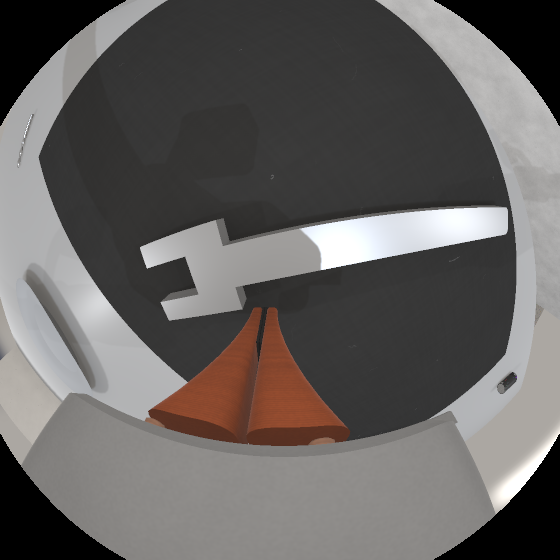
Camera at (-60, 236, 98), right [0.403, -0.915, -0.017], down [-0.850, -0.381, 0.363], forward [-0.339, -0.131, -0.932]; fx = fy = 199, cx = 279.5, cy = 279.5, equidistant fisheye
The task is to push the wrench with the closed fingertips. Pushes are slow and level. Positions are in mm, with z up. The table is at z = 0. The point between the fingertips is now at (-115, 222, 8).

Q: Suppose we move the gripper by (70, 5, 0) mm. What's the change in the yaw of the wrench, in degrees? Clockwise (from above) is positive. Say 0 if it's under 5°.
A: 19

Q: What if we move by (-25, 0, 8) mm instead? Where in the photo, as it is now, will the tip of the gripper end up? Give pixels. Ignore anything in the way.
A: (248, 357)

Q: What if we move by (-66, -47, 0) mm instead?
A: (291, 401)
